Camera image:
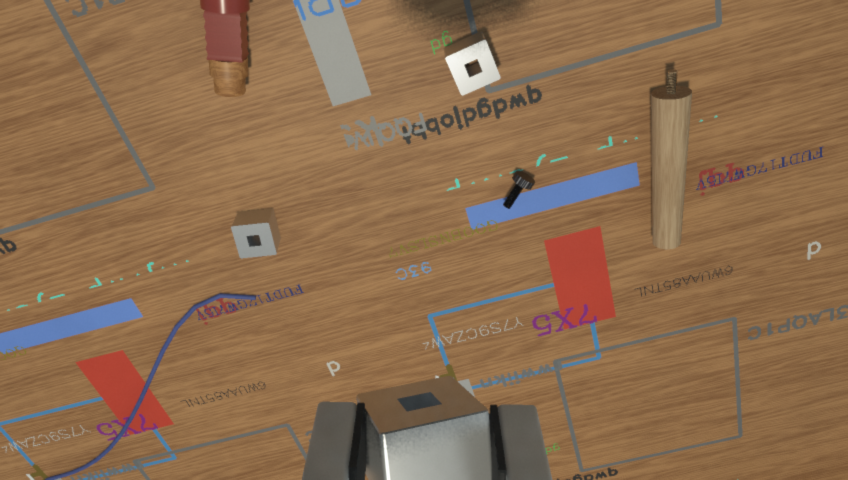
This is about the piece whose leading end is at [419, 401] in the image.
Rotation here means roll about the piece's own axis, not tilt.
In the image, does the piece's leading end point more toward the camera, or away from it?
Toward
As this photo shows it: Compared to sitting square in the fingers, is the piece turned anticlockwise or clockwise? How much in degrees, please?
Anticlockwise, 18 degrees
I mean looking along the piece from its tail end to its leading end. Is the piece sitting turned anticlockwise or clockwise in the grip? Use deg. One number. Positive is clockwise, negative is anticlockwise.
18
